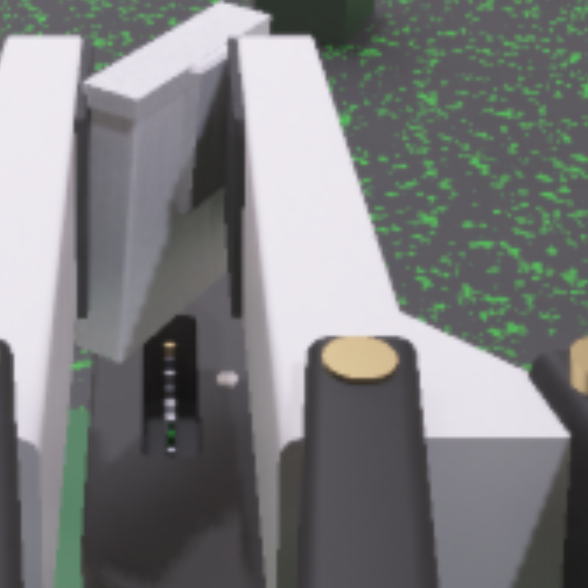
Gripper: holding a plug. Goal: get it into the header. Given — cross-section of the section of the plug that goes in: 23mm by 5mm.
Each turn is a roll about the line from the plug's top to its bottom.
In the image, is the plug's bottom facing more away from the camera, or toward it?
Away
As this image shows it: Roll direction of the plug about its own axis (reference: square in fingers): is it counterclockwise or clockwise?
Clockwise
